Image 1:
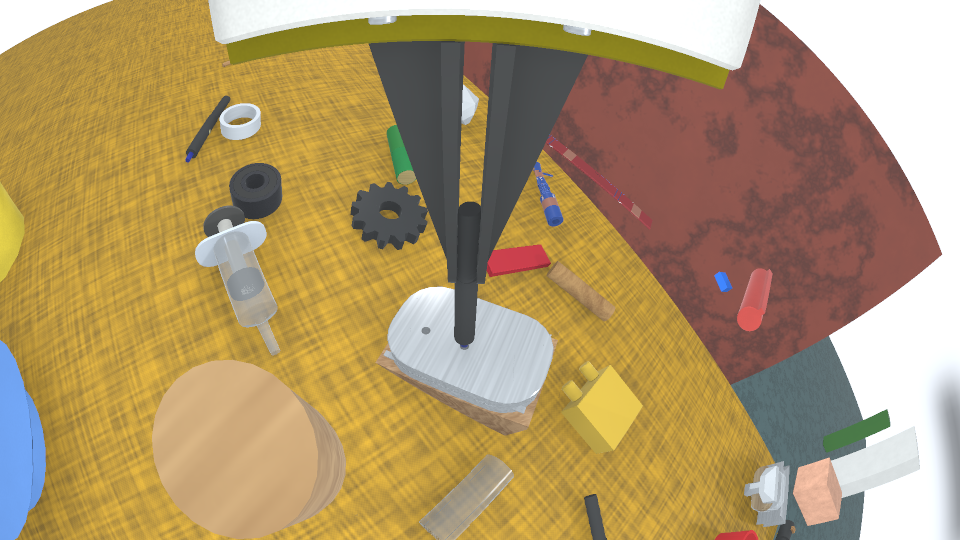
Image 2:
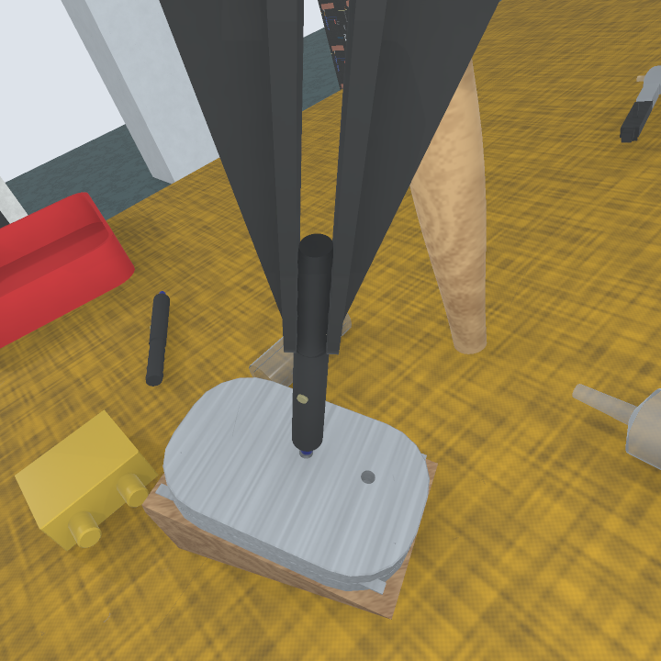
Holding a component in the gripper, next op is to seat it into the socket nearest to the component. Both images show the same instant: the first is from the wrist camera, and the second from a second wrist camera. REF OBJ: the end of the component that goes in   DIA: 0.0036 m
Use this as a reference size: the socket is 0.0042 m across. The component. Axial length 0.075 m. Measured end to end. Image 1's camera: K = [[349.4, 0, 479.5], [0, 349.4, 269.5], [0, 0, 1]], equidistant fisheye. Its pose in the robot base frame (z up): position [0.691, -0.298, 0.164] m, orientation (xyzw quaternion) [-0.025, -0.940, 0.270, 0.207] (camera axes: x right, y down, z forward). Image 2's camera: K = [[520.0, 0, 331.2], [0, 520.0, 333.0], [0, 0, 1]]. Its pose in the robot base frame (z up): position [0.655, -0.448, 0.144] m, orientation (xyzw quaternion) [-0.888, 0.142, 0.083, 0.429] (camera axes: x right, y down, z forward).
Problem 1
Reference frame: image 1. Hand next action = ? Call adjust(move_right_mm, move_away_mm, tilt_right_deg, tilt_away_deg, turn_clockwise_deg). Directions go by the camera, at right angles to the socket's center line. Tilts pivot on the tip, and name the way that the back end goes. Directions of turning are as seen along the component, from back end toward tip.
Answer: adjust(0.2, 0.0, 0, 0, 0)
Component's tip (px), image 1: (464, 344)
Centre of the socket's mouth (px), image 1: (464, 346)
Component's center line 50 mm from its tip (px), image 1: (467, 269)
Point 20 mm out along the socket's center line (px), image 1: (465, 321)
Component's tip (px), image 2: (306, 449)
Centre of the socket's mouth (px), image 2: (306, 452)
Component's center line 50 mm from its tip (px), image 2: (312, 335)
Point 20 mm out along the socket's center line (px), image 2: (307, 414)
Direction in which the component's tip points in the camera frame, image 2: [-0.06, 0.67, 0.74]
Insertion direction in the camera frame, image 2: [-0.06, 0.67, 0.74]
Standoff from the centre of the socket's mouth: 1.5 mm
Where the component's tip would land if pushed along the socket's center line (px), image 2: (306, 452)
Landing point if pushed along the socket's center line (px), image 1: (464, 346)
